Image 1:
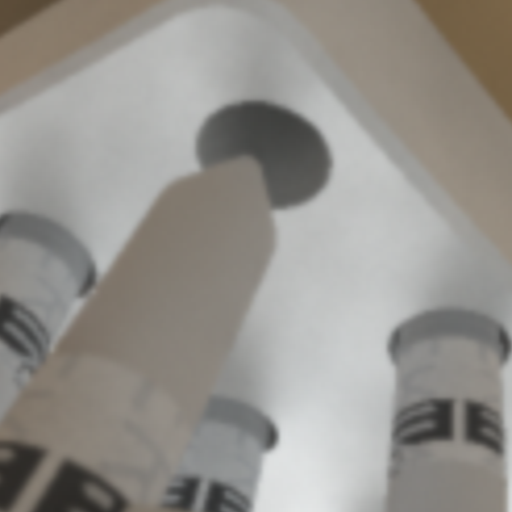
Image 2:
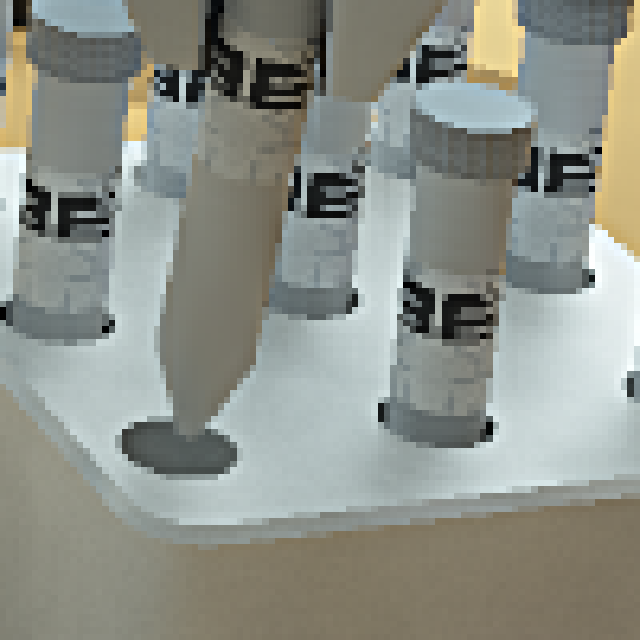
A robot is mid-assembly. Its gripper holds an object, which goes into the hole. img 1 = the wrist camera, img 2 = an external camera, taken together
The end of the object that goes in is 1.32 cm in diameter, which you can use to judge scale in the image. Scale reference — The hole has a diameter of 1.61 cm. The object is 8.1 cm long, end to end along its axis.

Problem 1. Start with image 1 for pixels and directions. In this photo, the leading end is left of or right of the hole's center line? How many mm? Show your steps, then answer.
Leading end at (247, 167), hole at (263, 157)
Gap along the axis ≈ 3.0 mm
Pushed straight in, it lands at (252, 153)
Its miss has a component of 11.9 px left
Scale that way ≈ 8.69 px/mm
Offset = 11.9 / 8.69 = 1.4 mm
Answer: Left, 1.4 mm
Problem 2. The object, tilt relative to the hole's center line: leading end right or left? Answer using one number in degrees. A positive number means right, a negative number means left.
6
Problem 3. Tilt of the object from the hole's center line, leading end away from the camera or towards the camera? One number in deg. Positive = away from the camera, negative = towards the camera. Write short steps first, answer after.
If it were straight, the object would be seen about 38° from end-on
It's seen about 37° from end-on
Its back end leans 38 - 37 = 1° towards the camera, so its leading end points away from the camera
Answer: 1
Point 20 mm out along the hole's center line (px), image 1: (227, 268)
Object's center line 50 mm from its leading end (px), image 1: (60, 495)
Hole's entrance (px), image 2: (177, 448)
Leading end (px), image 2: (189, 430)
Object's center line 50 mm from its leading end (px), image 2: (258, 88)
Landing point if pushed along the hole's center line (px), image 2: (186, 452)
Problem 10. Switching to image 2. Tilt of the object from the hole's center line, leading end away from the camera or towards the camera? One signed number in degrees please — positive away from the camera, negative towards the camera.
4
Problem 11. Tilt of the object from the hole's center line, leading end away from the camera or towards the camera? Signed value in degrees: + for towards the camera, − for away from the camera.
-4
